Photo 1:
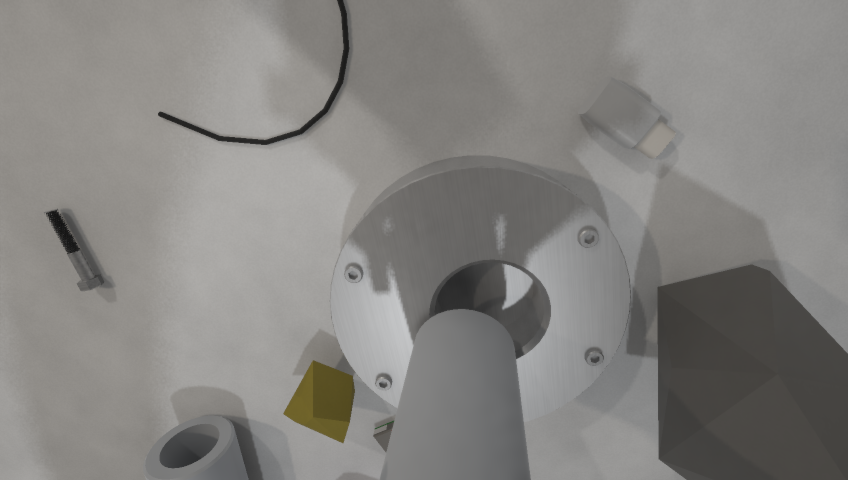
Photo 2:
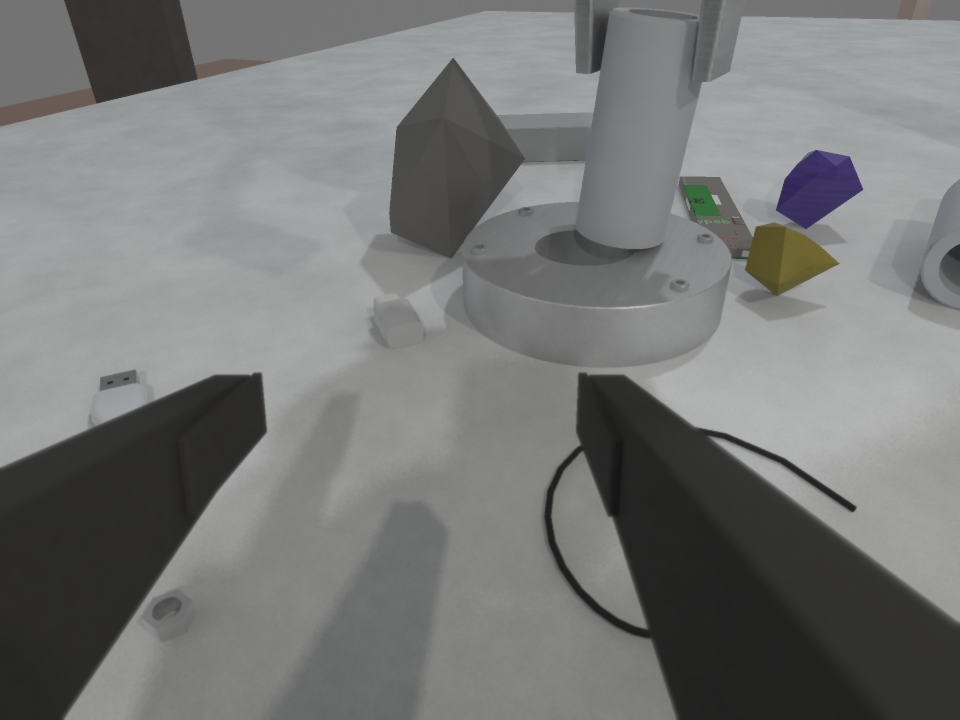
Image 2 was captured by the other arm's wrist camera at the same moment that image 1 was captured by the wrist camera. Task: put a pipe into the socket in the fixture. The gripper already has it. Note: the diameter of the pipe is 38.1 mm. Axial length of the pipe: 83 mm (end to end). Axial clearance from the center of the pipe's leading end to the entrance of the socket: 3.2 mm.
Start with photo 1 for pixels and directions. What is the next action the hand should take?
Swing the pipe's tail end 5.2° right, pivoting on its tip. Move the pipe 11.4 mm right and 12.8 mm towards the camera. Then slide it straight in.
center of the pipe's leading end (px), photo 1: [463, 352]
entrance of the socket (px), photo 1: [489, 315]
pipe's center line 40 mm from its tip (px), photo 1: [457, 443]
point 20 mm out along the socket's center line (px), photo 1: [496, 347]
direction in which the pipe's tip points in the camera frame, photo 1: [0.14, -0.38, 0.91]
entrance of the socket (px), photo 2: [583, 243]
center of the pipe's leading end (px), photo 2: [619, 230]
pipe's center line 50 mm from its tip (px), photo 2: [643, 109]
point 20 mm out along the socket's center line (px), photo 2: [586, 197]
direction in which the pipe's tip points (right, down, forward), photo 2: [-0.07, 0.83, 0.55]
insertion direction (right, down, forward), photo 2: [0.02, 0.84, 0.54]
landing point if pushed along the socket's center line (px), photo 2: [618, 237]
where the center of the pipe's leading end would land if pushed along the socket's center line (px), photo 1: [463, 346]
